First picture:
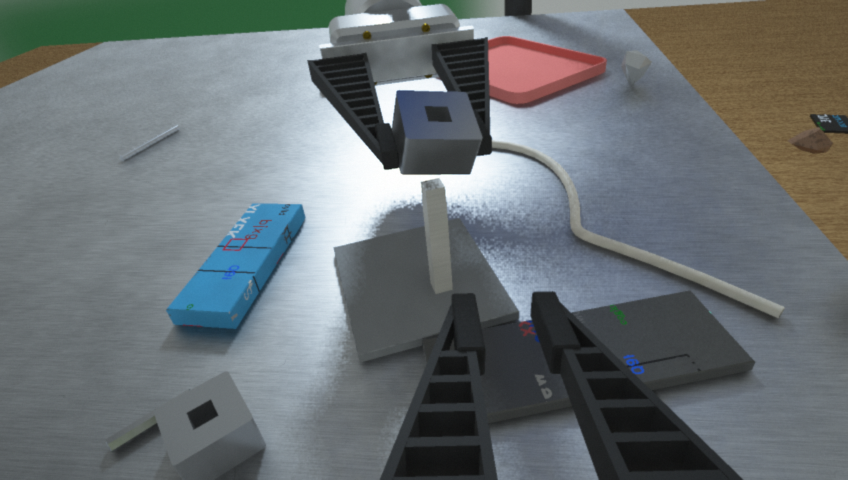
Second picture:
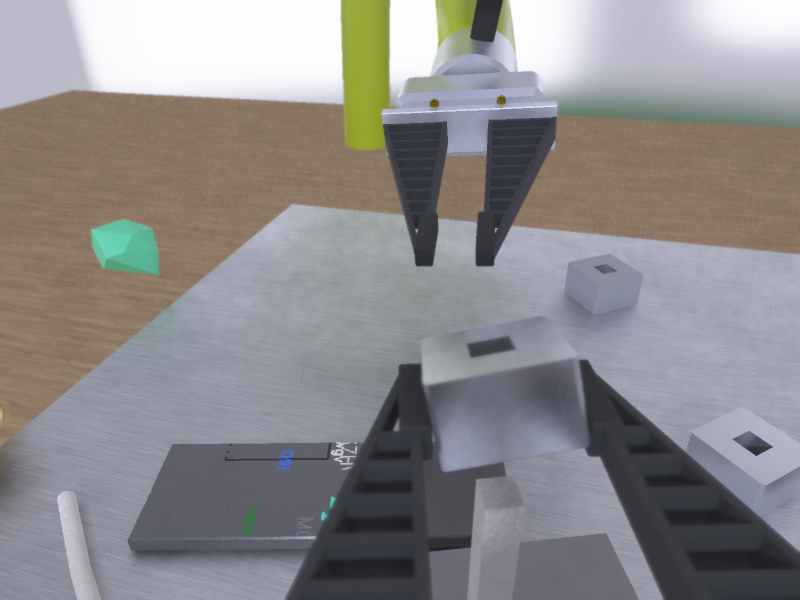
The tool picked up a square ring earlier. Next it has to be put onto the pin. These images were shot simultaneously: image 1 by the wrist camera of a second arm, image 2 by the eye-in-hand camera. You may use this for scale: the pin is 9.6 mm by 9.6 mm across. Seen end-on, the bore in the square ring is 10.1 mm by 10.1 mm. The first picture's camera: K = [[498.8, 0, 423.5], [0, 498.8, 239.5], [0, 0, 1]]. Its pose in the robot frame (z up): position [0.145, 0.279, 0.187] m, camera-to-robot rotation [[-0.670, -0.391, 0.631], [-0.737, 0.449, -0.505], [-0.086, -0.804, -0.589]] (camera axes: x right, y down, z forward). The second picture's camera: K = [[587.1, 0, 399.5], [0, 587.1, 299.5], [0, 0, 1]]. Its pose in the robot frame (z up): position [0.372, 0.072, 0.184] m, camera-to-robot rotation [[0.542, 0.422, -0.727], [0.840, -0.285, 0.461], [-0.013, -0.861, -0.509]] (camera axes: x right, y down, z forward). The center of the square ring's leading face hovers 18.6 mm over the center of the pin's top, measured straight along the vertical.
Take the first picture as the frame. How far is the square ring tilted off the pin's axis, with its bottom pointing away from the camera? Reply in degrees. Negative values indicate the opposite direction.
15.6
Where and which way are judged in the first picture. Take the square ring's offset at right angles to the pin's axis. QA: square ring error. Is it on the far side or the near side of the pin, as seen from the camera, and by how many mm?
Near side, 3.0 mm
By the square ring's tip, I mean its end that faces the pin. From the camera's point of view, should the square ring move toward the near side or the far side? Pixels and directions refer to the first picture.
Toward the far side.
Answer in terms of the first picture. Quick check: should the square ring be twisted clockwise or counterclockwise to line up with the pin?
counterclockwise
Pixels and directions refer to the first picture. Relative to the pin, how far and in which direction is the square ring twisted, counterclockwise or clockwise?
It's twisted 5.8° clockwise.
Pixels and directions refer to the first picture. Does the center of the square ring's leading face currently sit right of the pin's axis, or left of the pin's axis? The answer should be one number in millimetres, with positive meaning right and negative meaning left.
0.2
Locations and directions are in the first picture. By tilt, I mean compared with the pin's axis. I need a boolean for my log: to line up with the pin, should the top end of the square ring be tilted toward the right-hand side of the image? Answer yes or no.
no
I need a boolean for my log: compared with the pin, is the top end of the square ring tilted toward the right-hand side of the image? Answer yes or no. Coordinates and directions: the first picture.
yes
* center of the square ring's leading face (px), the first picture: (430, 150)
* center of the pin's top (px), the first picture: (432, 183)
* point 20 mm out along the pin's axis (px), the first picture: (429, 144)
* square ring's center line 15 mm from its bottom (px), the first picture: (436, 123)
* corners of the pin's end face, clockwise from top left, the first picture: (420, 181), (439, 177), (445, 186), (425, 190)
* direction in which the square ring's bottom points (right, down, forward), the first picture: [-0.15, 0.62, 0.77]
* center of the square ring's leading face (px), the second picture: (504, 426)
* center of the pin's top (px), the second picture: (500, 492)
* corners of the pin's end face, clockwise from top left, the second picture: (476, 479), (513, 475), (525, 506), (485, 510)
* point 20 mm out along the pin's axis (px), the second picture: (506, 431)
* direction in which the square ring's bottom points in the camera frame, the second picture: [0.20, 0.95, 0.23]
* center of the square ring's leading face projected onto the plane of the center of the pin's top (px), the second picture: (499, 482)
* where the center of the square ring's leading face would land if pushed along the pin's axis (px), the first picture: (433, 187)
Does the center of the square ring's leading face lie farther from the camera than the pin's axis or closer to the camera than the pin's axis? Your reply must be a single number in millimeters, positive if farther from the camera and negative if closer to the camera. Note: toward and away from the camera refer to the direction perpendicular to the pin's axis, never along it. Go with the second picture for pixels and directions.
2.9
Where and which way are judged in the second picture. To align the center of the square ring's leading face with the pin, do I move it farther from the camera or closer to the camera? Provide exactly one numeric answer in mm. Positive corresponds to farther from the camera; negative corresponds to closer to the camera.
-2.9
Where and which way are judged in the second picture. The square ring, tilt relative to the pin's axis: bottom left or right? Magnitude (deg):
right, 14.5°
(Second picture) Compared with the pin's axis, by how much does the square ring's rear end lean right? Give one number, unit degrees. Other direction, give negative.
-14.5
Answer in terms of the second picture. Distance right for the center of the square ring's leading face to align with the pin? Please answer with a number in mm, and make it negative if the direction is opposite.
0.5
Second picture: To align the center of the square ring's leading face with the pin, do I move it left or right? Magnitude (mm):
right, 0.5 mm
